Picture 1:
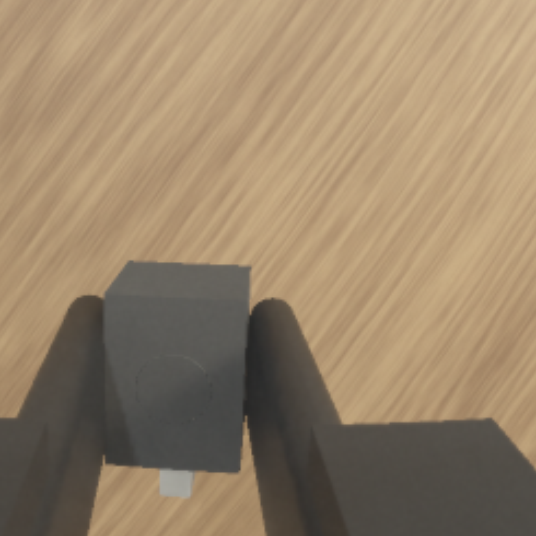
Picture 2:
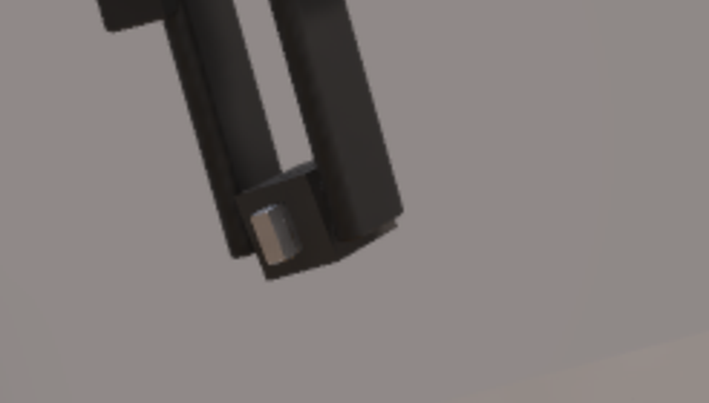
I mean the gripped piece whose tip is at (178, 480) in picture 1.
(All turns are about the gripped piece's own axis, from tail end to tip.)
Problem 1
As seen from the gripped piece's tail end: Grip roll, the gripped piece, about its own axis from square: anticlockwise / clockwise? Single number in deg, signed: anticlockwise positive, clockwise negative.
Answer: -6
